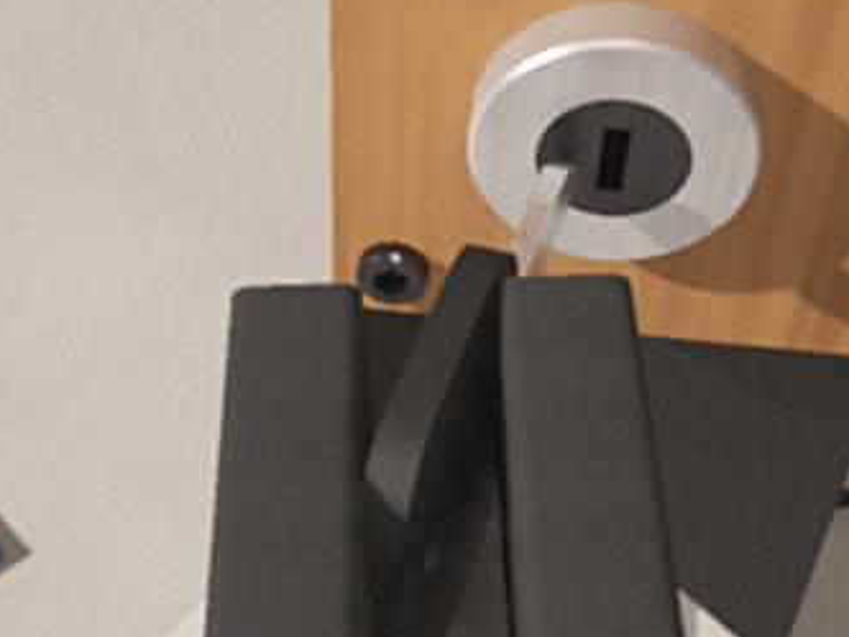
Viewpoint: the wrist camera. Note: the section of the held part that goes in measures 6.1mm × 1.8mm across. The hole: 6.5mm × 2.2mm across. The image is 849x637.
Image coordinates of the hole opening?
(613, 159)
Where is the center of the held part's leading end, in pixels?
(564, 174)
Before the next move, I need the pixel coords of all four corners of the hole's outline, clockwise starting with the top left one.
(603, 126), (632, 129), (622, 191), (594, 189)
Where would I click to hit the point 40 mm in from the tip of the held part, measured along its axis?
(396, 586)
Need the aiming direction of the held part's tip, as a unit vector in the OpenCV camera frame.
[0.34, -0.67, 0.66]
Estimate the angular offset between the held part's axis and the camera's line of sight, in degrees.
42 deg
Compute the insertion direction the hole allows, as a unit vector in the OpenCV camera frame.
[0.13, -0.71, 0.69]
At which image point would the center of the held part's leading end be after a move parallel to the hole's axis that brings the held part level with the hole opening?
(565, 161)
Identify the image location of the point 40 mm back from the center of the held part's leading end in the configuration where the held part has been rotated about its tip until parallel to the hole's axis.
(537, 617)
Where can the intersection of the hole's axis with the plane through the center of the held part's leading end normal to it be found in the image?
(612, 172)
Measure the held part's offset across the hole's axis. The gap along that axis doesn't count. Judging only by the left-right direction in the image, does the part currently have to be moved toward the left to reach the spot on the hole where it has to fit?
No
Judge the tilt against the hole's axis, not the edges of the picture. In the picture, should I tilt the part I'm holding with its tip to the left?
Yes
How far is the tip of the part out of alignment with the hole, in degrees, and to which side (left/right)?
12 degrees, right
